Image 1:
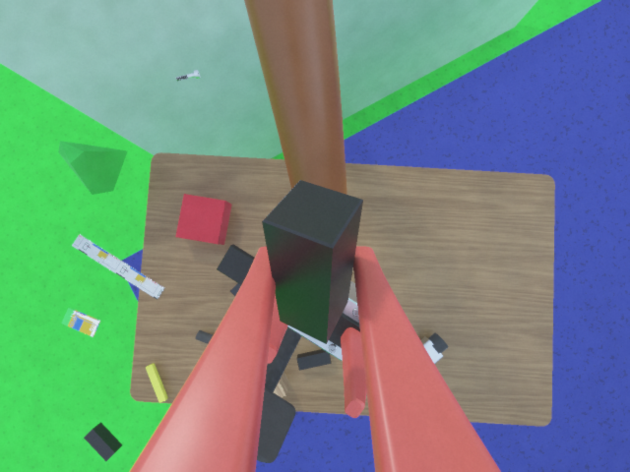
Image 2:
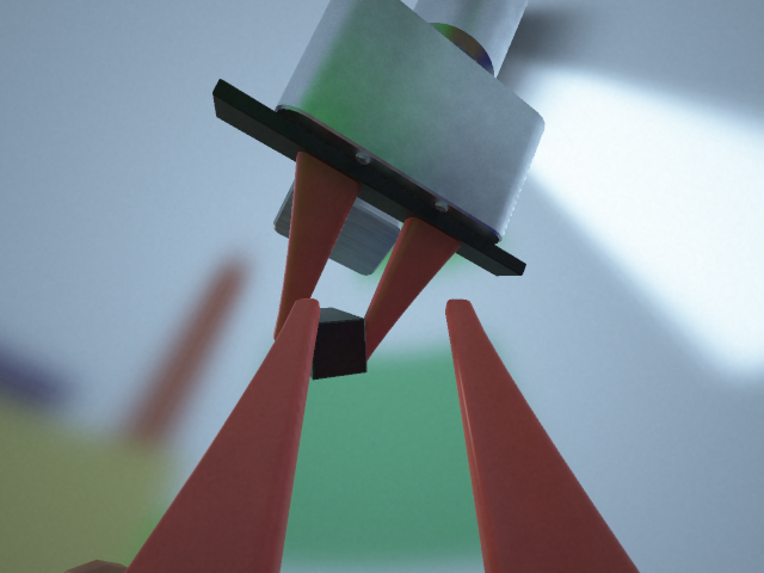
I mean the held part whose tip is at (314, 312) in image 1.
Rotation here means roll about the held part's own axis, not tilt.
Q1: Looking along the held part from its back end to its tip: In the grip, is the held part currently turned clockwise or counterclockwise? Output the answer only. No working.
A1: clockwise
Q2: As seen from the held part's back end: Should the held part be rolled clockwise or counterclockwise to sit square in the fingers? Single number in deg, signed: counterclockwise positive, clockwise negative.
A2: 27
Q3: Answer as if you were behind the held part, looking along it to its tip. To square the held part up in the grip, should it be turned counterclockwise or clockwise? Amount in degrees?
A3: counterclockwise, 27 deg
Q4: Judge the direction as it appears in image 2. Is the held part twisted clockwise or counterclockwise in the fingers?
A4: counterclockwise
